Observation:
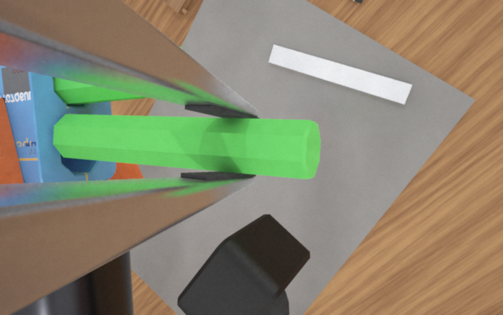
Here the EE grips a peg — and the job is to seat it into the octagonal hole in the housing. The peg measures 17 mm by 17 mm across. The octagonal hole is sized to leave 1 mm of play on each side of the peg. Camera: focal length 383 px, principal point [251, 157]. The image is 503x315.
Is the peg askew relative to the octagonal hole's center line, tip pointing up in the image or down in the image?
up
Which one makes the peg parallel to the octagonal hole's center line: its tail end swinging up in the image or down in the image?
up
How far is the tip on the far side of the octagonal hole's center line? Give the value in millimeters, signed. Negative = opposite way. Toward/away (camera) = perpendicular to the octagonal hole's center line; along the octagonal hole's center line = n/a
-6
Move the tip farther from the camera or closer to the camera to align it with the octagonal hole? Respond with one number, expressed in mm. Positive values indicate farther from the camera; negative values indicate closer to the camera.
+6
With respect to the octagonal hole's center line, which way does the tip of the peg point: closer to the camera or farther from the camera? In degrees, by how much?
0 deg
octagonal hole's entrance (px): [81, 150]
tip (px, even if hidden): [70, 136]
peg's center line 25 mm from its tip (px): [118, 138]
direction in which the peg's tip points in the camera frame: [-0.91, -0.06, 0.41]
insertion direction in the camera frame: [-0.91, 0.01, 0.42]
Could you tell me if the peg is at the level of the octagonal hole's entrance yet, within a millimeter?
yes
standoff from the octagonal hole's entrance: 1 mm
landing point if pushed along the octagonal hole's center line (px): [69, 136]
